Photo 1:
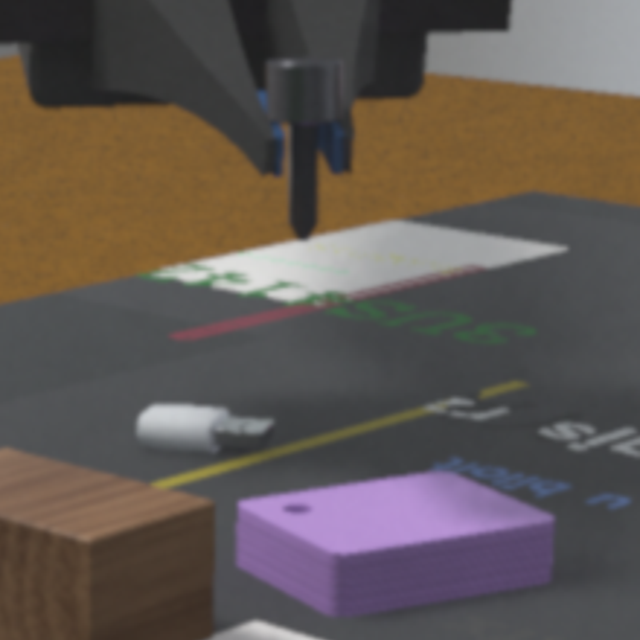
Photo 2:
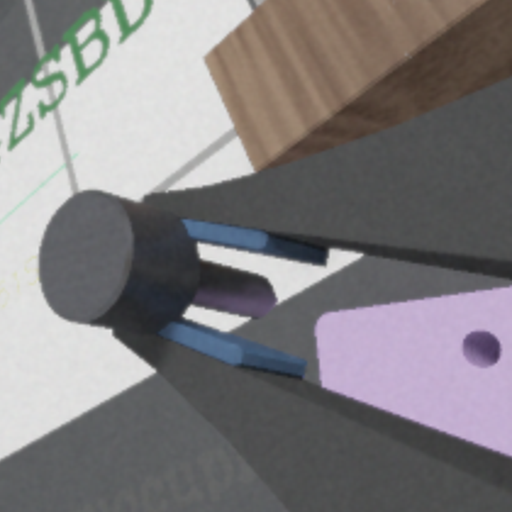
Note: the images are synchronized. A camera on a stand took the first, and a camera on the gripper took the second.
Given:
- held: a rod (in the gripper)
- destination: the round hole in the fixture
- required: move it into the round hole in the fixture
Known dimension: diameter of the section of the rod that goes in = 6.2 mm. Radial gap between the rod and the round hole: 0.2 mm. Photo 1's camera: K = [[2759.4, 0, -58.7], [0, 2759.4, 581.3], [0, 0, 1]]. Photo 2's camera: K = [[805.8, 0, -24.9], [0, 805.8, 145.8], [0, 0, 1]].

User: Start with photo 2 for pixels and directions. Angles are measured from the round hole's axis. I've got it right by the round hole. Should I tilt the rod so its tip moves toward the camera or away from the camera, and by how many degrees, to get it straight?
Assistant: Tip toward the camera, 3°

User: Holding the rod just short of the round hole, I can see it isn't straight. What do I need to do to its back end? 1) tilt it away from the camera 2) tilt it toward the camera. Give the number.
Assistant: 1

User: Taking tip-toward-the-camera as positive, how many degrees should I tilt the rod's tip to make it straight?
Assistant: 3 degrees
